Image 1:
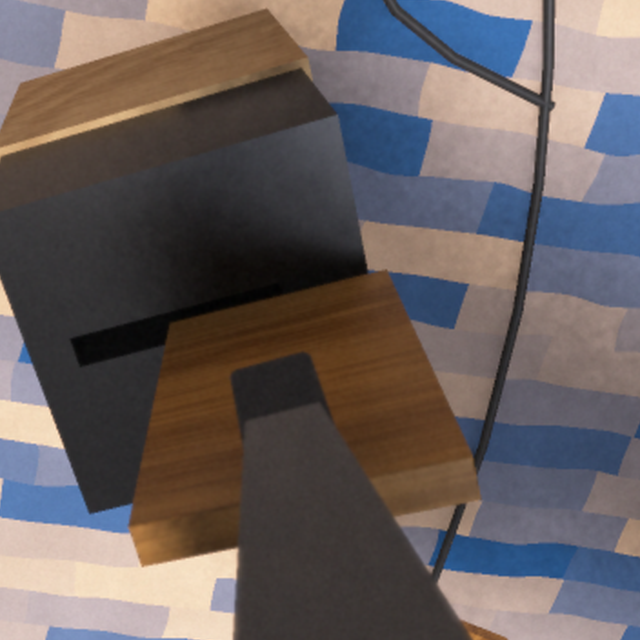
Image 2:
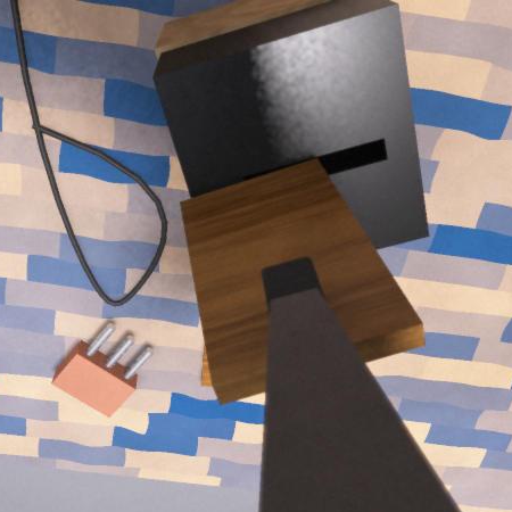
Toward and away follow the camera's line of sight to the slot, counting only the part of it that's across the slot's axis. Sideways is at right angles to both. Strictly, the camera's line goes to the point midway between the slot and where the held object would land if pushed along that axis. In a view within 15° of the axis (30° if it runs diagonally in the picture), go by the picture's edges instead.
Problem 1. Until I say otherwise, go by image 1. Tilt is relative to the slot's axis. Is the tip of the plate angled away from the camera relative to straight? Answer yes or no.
yes

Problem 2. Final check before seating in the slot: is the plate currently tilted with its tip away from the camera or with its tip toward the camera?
It is tilted with its tip 7° away from the camera.

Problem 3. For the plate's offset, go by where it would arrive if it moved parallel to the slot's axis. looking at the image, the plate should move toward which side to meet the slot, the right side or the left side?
the left side

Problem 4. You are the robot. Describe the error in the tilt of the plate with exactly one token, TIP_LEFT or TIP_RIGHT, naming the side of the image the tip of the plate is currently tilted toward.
TIP_RIGHT

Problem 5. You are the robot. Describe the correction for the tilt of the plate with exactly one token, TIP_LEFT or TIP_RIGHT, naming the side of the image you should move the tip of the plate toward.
TIP_LEFT
